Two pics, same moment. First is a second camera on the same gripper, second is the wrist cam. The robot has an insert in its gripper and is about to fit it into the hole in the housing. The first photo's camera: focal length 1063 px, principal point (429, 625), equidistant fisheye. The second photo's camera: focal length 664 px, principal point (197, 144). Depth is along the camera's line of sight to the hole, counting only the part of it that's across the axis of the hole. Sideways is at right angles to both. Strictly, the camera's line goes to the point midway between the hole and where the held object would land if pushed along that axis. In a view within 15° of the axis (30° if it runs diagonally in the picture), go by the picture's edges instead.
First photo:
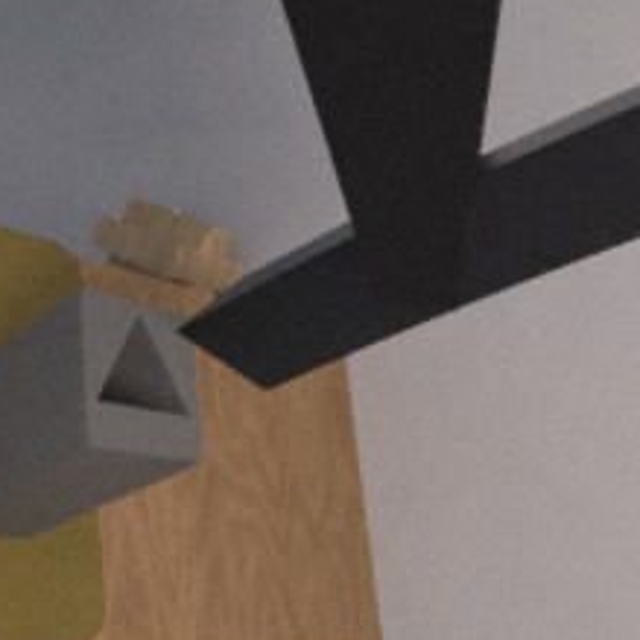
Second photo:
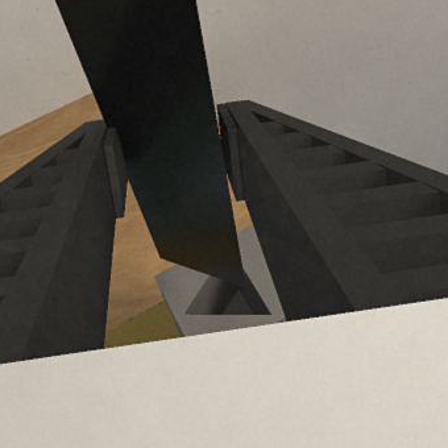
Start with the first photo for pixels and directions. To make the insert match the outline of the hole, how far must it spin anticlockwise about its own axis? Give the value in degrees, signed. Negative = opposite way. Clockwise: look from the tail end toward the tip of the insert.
+20
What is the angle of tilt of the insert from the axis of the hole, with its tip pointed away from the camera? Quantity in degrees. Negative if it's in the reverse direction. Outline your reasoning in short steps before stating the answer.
If it were straight, the insert would be seen about 49° from end-on
It's seen about 49° from end-on
Its tail end leans 49 - 49 = 0°
Answer: 0
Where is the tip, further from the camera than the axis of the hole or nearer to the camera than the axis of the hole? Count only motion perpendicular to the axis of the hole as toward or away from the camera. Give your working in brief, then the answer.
The first photo: tip at (225, 334), hole at (143, 376)
The second photo: tip at (212, 250), hole at (227, 290)
Let g be the gap along the axis, d the offset away from the first photo's camera, and s the offset downward in the first photo
s ≈ 0.3 mm
In the first photo it looks 16.5 mm out along the axis: 0.7 g + 0.72 d = 16.5
In the second photo it looks -1.3 mm across the axis (right is positive): -0.73 d + 0.69 s = -1.3
Solving: g = 21.4 mm, d = 2.1 mm
Answer: Further
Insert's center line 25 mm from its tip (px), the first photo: (327, 283)
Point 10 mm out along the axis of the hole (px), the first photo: (176, 358)
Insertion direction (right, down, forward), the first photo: [-0.79, 0.17, 0.59]
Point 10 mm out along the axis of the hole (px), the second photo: (224, 275)
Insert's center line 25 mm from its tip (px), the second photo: (199, 199)
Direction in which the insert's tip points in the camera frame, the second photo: [0.13, 0.57, 0.81]
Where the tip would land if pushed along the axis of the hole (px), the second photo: (222, 286)
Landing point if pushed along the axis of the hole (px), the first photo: (150, 374)
